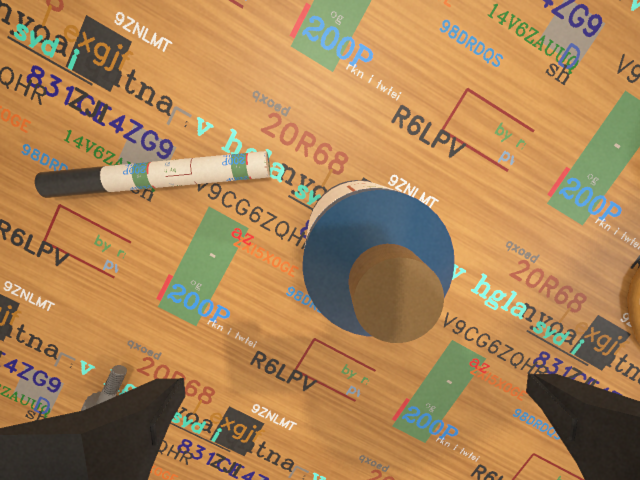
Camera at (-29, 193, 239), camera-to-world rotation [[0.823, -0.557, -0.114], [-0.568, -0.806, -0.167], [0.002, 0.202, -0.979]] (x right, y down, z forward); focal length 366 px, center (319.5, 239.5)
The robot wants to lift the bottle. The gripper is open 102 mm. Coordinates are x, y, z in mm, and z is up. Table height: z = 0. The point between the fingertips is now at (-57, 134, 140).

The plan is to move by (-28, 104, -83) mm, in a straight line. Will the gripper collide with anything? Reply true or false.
true

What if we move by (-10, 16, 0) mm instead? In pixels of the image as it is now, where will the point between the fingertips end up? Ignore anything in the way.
(296, 360)

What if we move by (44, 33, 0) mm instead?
(423, 211)

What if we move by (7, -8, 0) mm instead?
(390, 393)

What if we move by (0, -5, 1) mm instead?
(364, 398)

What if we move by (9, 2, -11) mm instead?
(373, 346)

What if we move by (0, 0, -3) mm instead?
(354, 379)

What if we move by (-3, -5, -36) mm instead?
(346, 344)
